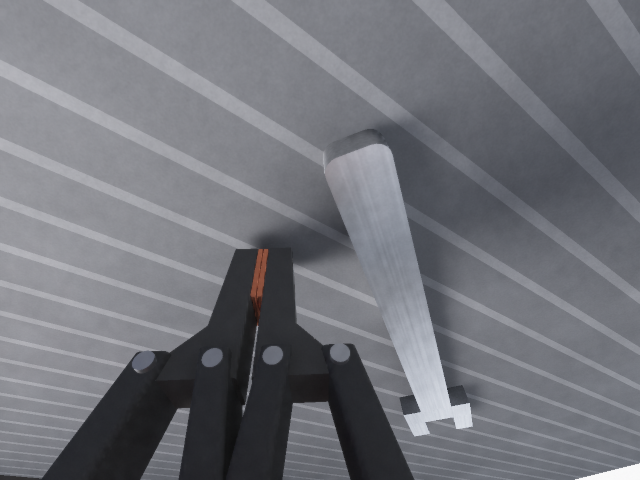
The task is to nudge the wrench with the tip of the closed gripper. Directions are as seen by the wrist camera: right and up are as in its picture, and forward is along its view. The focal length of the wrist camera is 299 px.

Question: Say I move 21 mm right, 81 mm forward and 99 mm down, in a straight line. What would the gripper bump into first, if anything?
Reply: Nothing
